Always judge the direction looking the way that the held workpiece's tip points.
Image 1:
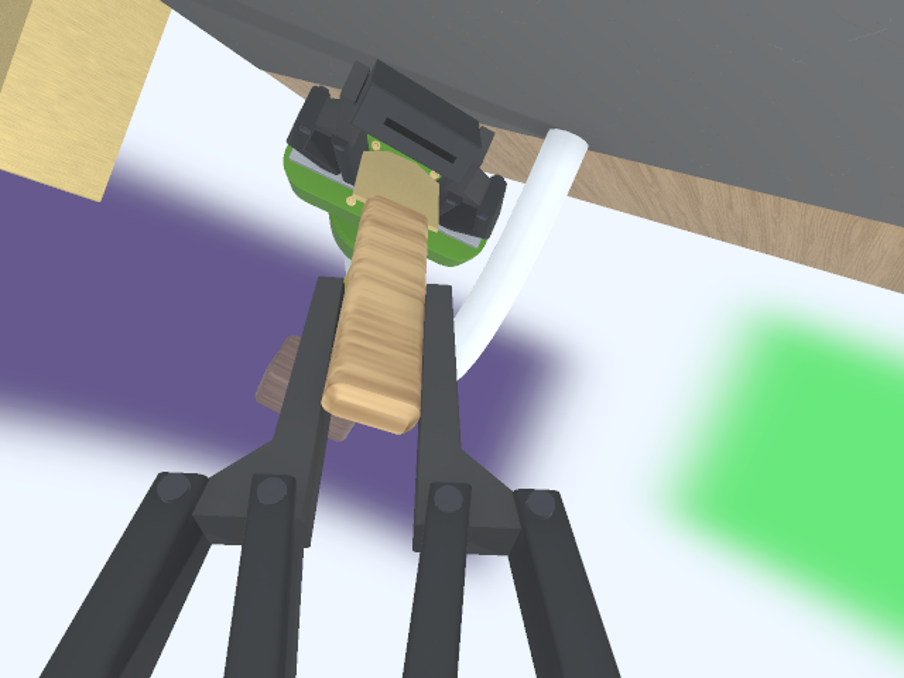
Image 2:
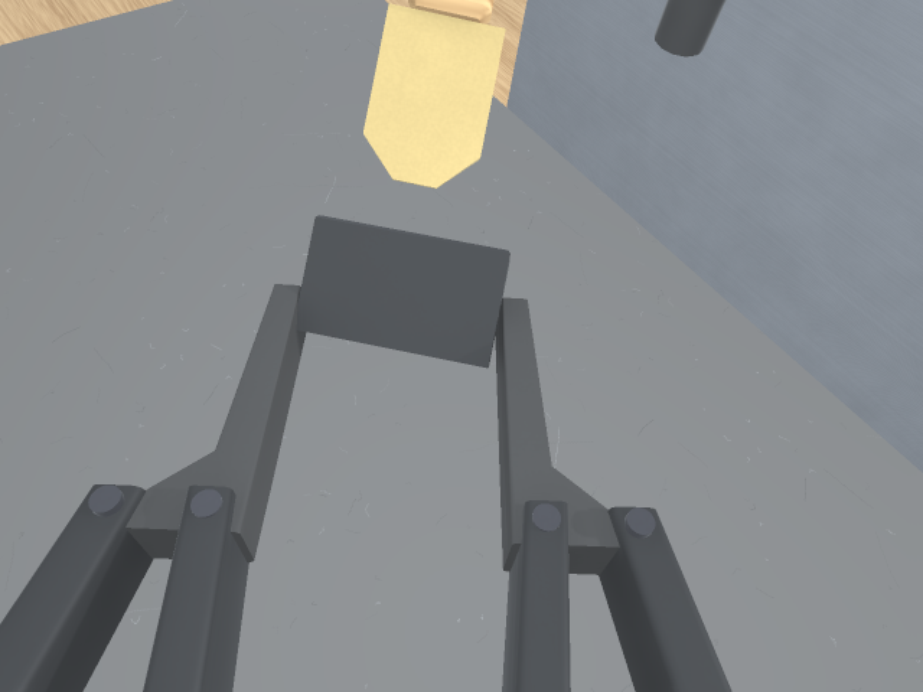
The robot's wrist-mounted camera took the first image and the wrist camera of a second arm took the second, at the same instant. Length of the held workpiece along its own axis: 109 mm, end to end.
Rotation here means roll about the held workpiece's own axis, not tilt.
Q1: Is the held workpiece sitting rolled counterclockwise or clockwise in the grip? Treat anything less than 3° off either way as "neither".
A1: clockwise
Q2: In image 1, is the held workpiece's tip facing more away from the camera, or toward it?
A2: away
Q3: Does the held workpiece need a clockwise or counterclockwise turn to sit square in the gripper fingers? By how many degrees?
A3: counterclockwise, 21°
